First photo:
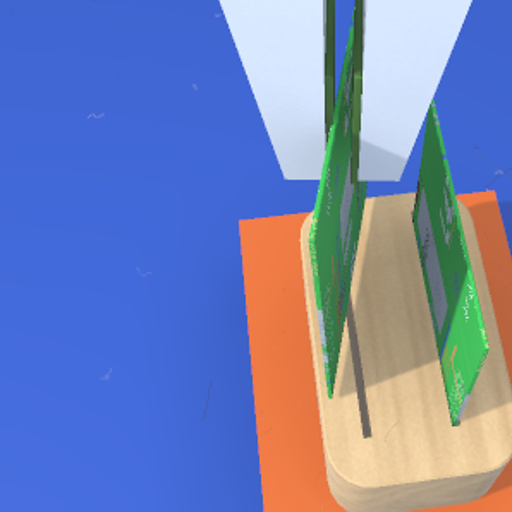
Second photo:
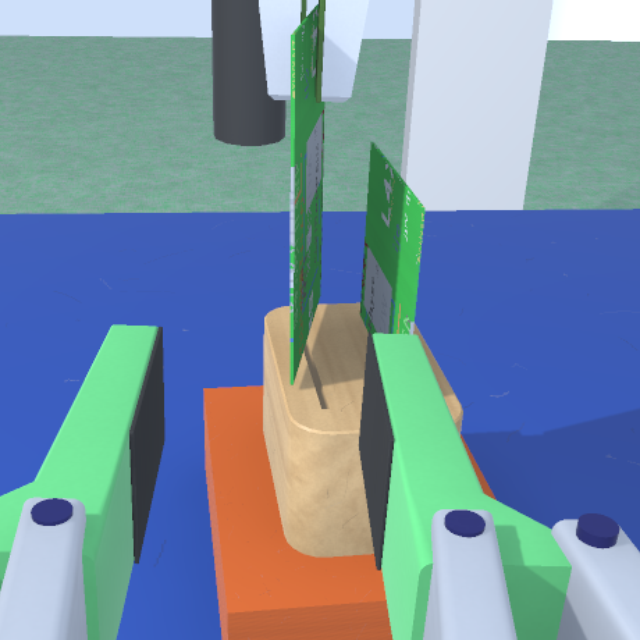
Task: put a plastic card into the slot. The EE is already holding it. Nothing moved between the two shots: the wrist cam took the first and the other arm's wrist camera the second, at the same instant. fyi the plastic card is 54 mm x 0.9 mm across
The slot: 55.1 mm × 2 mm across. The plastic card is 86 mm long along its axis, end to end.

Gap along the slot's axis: 0.002 m
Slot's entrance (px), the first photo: (350, 322)

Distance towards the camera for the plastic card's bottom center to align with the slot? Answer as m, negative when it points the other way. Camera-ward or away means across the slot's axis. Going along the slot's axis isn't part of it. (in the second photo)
0.008
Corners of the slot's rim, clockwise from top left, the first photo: (332, 222), (340, 221), (372, 435), (363, 436)
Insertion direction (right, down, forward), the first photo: [0.01, 0.50, 0.86]
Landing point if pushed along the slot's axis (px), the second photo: (306, 343)
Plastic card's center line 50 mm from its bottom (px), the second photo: (308, 162)
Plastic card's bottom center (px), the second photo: (306, 336)
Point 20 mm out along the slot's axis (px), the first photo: (351, 290)
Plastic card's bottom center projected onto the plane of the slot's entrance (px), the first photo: (348, 292)

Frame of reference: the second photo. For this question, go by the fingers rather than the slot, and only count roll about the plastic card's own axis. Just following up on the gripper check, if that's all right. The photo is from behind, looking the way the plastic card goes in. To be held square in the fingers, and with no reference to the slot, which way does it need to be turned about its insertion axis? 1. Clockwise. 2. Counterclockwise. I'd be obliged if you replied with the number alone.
2
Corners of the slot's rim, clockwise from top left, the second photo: (291, 313), (298, 313), (329, 408), (321, 408)
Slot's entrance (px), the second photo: (308, 356)
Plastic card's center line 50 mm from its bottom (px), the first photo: (344, 192)

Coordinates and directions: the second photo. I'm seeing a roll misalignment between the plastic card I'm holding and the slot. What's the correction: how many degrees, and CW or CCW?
17° CCW

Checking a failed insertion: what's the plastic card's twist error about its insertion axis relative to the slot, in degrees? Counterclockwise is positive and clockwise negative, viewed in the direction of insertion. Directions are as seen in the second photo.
-17°
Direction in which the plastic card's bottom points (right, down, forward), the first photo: [0.03, 0.49, 0.87]
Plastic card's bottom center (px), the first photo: (348, 289)
